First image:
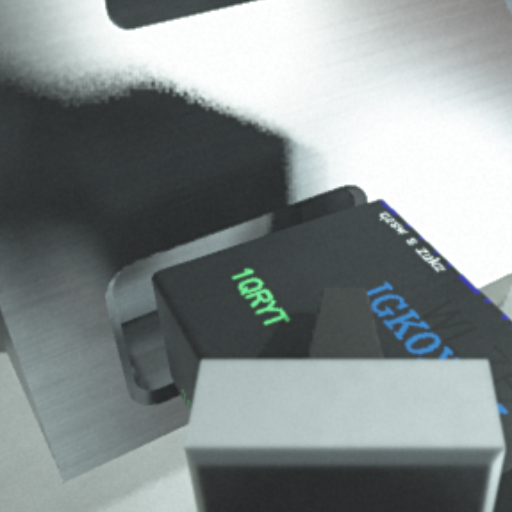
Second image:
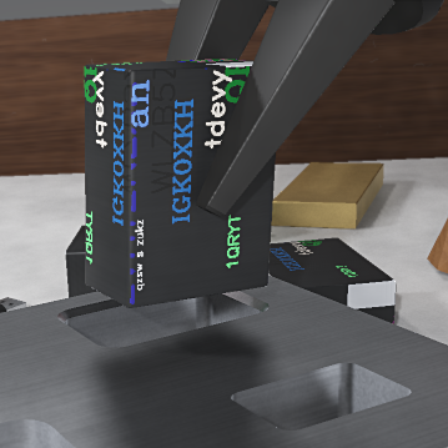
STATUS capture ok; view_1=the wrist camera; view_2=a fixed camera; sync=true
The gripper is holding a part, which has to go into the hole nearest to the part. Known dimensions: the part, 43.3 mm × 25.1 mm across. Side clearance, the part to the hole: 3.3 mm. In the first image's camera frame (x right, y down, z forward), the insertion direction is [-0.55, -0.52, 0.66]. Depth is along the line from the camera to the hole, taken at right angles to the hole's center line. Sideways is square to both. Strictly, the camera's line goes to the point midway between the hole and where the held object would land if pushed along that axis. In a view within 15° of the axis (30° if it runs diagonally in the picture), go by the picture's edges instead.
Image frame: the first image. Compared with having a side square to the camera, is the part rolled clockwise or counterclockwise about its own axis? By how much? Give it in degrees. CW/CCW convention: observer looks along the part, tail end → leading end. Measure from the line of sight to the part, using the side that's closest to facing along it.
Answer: 24.2° clockwise
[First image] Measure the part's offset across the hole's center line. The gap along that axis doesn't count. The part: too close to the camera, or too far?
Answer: Too close
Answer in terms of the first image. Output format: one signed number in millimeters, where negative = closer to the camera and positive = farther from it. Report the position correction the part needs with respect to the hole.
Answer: 7.9
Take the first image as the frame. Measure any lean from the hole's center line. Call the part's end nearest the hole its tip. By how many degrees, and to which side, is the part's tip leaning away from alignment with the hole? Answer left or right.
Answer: 3.4 degrees, right
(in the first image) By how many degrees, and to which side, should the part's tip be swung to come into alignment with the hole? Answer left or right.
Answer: 3.4 degrees, left
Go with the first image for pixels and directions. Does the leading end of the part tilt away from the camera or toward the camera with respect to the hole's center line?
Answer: away
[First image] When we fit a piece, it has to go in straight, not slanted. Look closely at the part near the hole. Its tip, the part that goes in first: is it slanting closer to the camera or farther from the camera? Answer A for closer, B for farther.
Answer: B
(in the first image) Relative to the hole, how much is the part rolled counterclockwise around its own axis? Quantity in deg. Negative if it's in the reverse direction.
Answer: 0.0
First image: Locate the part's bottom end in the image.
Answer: (278, 287)
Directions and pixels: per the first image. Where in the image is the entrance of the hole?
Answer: (252, 295)
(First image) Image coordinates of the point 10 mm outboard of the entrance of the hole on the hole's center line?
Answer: (277, 325)
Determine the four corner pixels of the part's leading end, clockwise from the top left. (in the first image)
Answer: (149, 271), (384, 195), (381, 299), (171, 380)
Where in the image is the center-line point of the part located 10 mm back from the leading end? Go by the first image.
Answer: (304, 321)
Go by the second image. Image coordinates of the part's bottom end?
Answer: (176, 285)
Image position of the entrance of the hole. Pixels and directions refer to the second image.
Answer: (162, 310)
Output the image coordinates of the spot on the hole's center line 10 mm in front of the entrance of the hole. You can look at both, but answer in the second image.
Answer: (160, 277)
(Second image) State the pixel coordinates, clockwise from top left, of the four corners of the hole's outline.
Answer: (59, 313), (206, 280), (268, 307), (110, 347)
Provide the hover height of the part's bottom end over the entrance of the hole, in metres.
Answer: 0.0101
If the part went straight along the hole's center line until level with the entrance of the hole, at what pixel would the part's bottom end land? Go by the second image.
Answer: (177, 320)
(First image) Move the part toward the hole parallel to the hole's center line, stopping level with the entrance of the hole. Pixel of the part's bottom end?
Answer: (251, 257)
